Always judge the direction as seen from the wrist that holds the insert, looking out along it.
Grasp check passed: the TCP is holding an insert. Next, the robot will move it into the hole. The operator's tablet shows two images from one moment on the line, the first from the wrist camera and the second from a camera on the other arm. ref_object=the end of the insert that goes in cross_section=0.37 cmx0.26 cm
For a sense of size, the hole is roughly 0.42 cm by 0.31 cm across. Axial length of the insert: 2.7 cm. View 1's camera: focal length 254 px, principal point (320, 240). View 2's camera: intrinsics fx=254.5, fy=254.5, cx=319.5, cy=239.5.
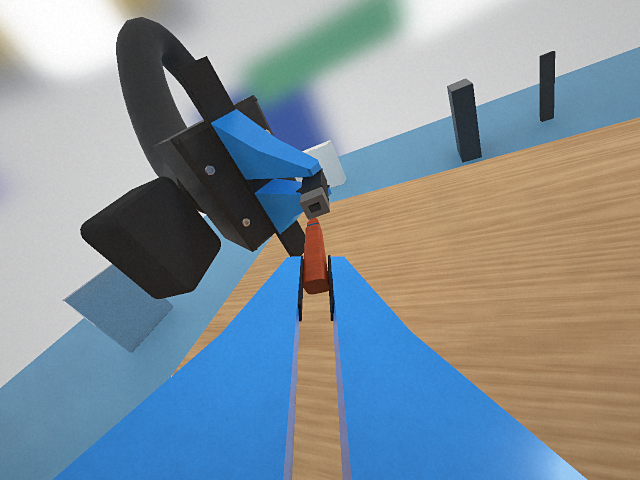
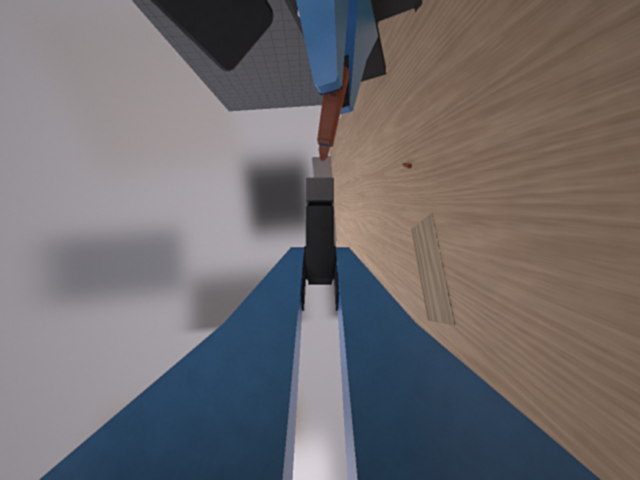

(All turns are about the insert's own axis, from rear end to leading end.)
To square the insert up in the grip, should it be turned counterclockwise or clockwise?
Clockwise
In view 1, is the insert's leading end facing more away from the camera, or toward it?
Away
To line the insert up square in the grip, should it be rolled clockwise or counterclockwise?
Clockwise
